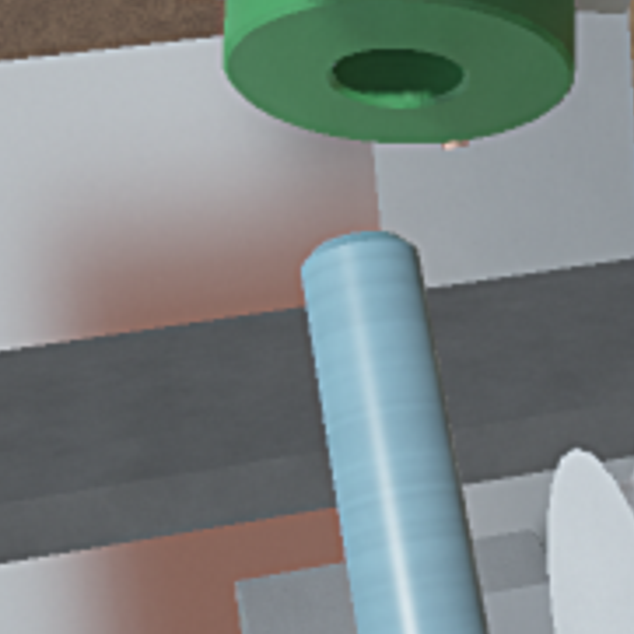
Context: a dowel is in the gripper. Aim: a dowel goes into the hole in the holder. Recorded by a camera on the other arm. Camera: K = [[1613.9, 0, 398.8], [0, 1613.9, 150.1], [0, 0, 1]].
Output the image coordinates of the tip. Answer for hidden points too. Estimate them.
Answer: (357, 247)

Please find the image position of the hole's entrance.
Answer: (398, 79)

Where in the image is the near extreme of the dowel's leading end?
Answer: (357, 232)

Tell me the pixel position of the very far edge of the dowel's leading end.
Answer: (357, 261)

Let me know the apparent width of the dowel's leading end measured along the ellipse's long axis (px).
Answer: 88 px

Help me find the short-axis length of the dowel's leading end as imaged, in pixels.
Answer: 28 px

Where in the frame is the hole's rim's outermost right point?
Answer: (463, 82)

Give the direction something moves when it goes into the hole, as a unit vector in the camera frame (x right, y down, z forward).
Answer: [0.04, -0.93, 0.38]

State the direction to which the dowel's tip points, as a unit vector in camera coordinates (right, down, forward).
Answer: [-0.17, -0.91, 0.37]

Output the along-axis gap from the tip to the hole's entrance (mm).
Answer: 9.8 mm

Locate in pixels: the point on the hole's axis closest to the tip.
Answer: (392, 220)

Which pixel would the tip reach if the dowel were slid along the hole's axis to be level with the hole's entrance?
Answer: (364, 112)

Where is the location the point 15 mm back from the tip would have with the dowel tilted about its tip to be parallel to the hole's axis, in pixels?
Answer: (346, 472)

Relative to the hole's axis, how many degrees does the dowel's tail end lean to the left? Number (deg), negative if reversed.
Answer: -11.9

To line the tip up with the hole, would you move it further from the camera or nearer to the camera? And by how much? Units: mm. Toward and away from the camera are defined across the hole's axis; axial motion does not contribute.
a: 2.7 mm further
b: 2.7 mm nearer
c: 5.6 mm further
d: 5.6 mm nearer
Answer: d

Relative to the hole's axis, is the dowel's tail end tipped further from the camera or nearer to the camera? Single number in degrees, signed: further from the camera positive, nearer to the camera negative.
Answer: -0.5

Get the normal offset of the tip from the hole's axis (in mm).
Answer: 6.0 mm
